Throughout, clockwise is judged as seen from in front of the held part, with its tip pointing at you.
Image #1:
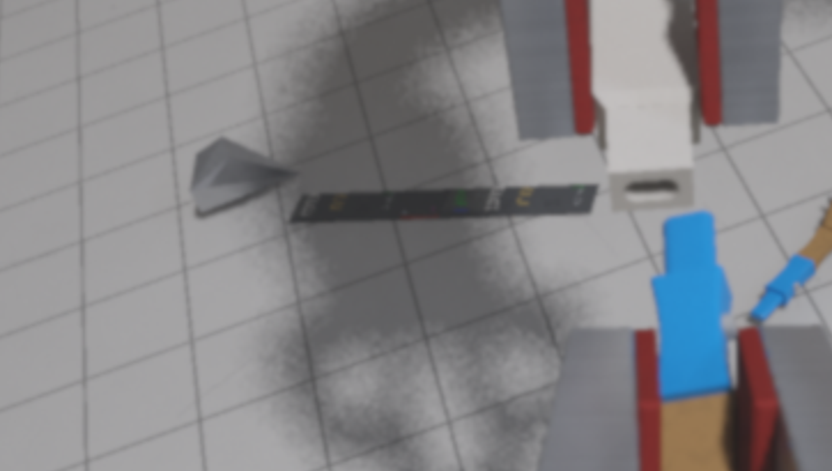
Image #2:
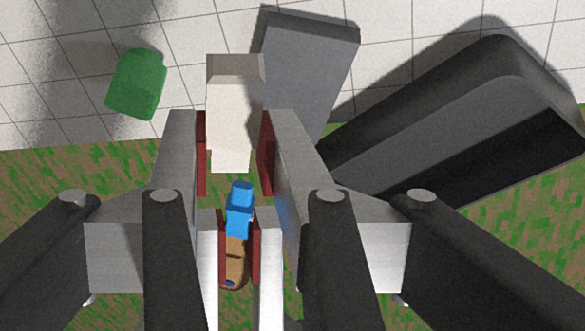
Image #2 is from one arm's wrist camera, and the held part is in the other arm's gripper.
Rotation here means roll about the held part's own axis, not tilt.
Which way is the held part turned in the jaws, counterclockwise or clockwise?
Clockwise
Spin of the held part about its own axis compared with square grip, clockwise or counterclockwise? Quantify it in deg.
15 deg clockwise
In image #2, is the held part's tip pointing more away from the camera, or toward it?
Toward
